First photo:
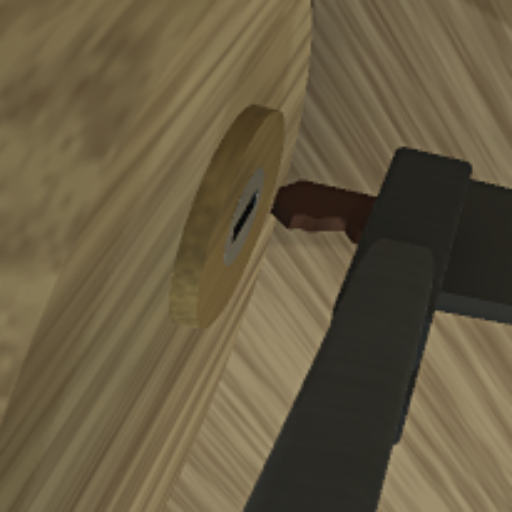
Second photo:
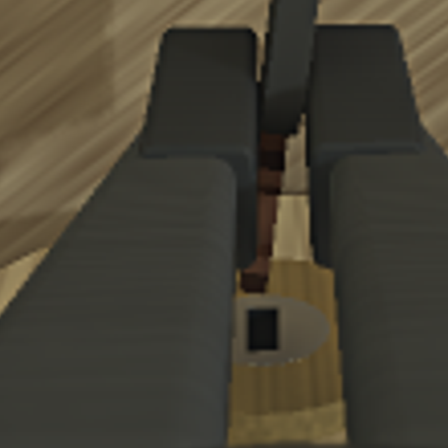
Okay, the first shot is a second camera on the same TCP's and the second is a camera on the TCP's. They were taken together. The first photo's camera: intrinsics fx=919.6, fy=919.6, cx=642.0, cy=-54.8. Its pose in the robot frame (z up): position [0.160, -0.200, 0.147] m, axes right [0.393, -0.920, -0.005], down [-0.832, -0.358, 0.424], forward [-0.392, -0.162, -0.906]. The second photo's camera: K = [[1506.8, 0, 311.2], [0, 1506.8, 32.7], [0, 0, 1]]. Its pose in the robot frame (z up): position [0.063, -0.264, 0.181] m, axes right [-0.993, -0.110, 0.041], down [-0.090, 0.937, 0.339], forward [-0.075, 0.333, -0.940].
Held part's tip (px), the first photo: x=274, y=200
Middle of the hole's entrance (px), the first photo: x=244, y=215
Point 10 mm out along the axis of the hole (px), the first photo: x=314, y=231
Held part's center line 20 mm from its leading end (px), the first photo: x=406, y=229
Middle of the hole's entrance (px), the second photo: x=262, y=329
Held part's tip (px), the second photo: x=252, y=289
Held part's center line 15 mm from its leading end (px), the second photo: x=271, y=152
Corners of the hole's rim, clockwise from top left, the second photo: x=246, y=308, x=278, y=307, x=279, y=351, x=246, y=352
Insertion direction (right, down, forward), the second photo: [0.01, 0.94, 0.34]
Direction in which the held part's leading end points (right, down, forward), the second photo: [-0.14, 0.98, 0.17]
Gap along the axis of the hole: 3.0 mm
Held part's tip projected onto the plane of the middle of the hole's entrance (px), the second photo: x=252, y=314
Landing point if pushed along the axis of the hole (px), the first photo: x=253, y=195

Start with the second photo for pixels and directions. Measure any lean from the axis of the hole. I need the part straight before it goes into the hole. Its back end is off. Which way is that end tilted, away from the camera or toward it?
Away from the camera.

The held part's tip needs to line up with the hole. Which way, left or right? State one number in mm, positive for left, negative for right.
-1.0

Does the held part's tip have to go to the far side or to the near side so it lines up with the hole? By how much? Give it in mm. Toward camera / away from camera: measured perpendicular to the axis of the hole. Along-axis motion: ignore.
3.2 mm to the near side

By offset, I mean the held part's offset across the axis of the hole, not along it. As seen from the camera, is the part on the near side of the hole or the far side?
far
